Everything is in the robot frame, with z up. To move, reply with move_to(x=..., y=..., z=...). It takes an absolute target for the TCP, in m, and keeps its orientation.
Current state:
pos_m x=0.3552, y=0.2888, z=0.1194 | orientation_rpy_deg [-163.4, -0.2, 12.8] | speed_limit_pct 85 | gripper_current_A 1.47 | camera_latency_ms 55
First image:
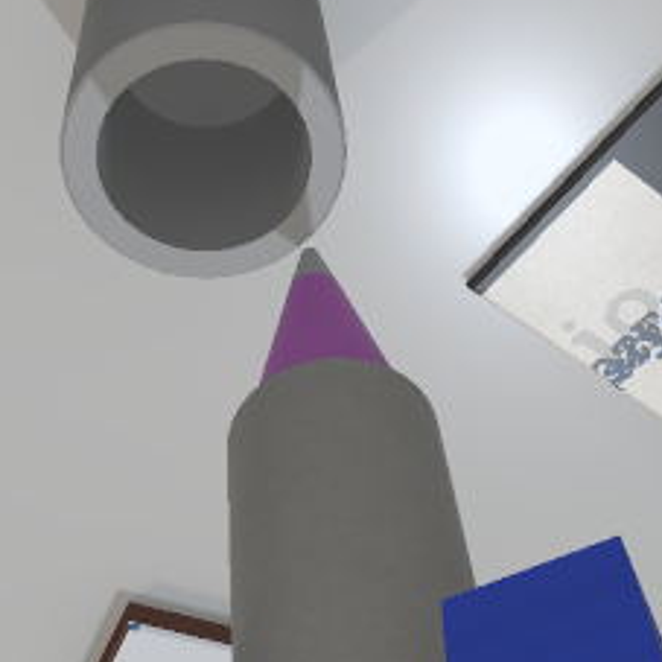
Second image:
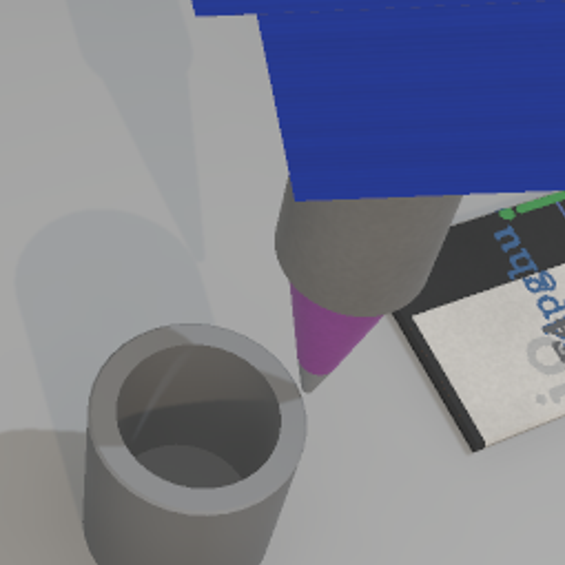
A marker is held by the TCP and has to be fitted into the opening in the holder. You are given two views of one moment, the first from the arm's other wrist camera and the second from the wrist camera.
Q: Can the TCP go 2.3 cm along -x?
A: move_to(x=0.3322, y=0.2888, z=0.1194)
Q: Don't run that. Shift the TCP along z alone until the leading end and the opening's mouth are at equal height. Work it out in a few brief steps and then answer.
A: Now at x=0.3552, y=0.2888, z=0.1194
Move by x=0.0000, y=0.0000, z=-0.0012
x: 0.3552 + 0.0000 = 0.3552
y: 0.2888 + 0.0000 = 0.2888
z: 0.1194 - 0.0012 = 0.1182
So: move_to(x=0.3552, y=0.2888, z=0.1182)
